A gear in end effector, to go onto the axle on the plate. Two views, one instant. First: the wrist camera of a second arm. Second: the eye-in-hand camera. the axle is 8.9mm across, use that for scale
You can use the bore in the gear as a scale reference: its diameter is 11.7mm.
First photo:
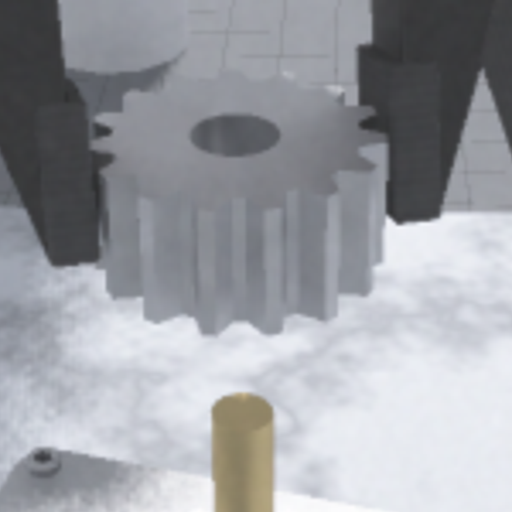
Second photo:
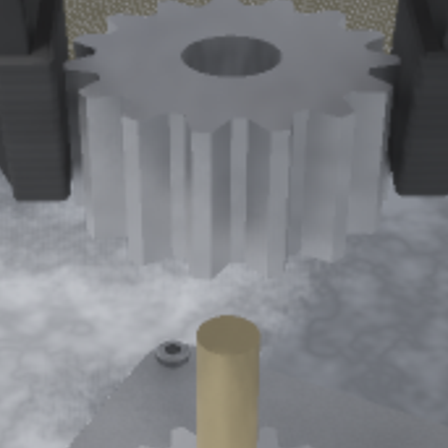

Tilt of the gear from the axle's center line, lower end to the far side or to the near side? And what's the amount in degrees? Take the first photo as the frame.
0 degrees
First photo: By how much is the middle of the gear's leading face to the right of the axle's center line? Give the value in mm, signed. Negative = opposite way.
-0.5
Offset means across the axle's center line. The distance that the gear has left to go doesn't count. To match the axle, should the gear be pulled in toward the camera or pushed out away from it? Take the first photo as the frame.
Pulled in
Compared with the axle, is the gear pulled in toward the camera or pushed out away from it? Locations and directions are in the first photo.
Pushed out
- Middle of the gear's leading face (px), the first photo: [236, 254]
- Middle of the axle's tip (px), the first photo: [242, 411]
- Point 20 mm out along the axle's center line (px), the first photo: [240, 293]
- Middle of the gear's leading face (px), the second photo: [230, 190]
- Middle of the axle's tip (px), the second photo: [228, 334]
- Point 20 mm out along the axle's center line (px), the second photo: [229, 212]
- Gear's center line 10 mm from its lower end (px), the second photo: [230, 118]
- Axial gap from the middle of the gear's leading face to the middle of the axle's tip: 24.9 mm
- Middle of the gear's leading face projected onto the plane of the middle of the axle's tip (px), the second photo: [228, 346]
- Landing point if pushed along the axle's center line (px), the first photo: [238, 401]
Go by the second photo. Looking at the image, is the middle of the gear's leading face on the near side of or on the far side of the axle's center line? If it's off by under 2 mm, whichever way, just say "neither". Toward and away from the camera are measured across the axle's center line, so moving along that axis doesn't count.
Near side
